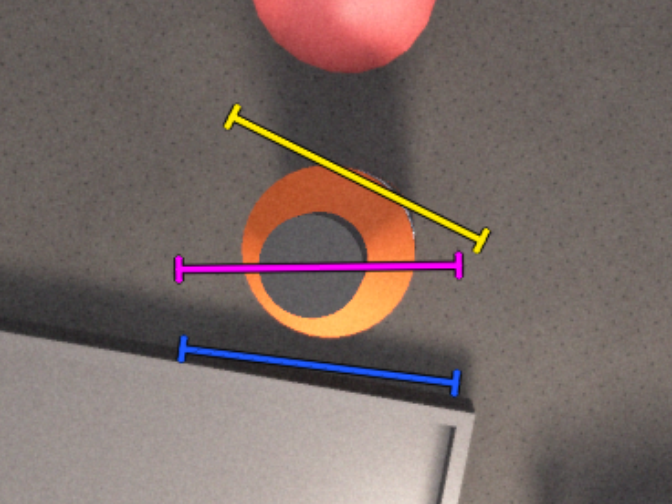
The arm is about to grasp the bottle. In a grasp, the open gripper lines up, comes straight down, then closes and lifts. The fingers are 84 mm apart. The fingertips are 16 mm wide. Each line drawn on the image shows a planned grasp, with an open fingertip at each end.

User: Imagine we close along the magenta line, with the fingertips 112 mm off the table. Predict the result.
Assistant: It's held firmly, and lifts cleanly.
